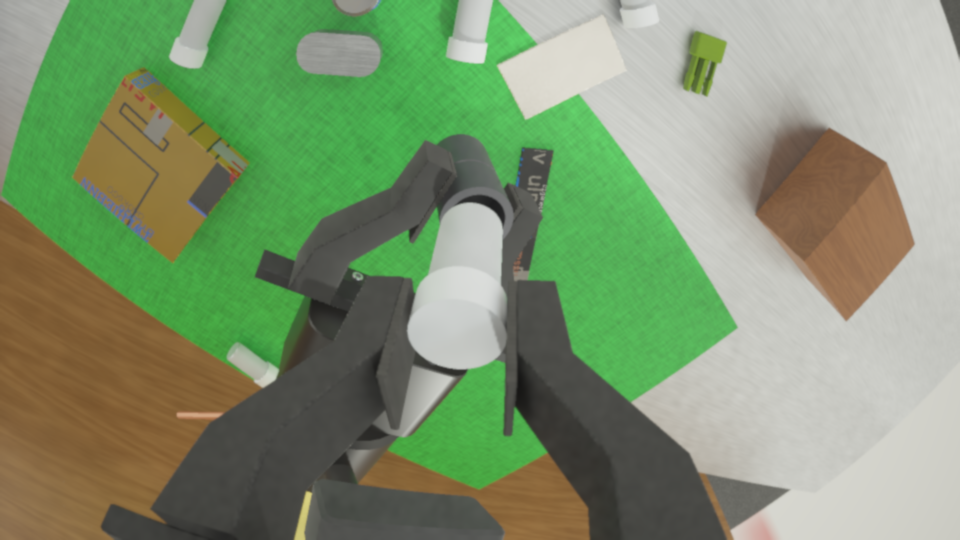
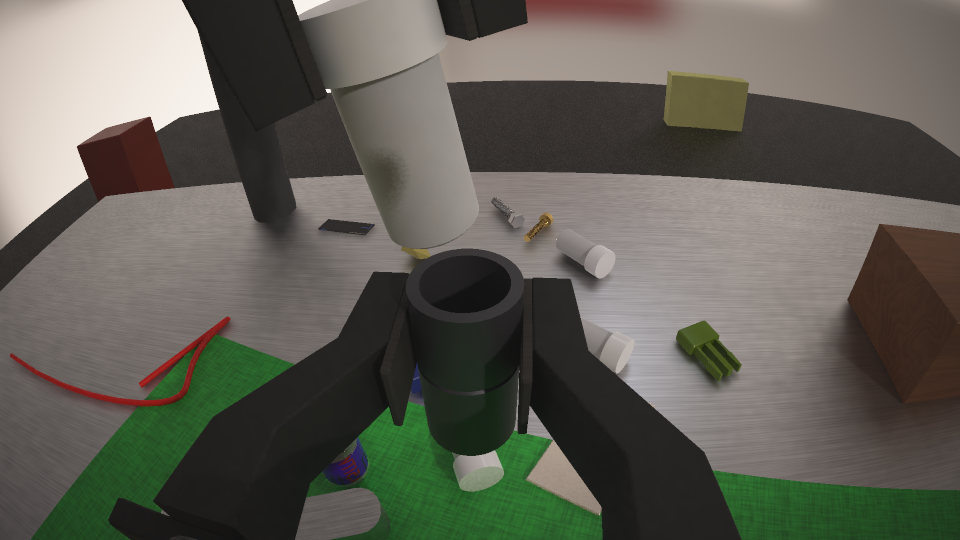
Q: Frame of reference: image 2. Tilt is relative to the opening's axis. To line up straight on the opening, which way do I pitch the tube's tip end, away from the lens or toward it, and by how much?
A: Toward the lens, 5°
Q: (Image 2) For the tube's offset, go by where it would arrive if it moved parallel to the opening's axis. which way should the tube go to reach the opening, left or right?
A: right
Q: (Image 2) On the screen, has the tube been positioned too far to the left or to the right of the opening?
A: It has been positioned too far to the left.
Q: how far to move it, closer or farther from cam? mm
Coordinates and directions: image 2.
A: closer, 3 mm
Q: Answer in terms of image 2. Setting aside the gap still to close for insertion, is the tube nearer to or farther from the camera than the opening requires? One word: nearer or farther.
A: farther
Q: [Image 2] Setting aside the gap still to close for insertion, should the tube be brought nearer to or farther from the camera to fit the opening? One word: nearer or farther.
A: nearer
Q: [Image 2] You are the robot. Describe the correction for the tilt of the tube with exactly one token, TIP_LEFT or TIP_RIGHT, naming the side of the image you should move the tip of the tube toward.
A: TIP_LEFT
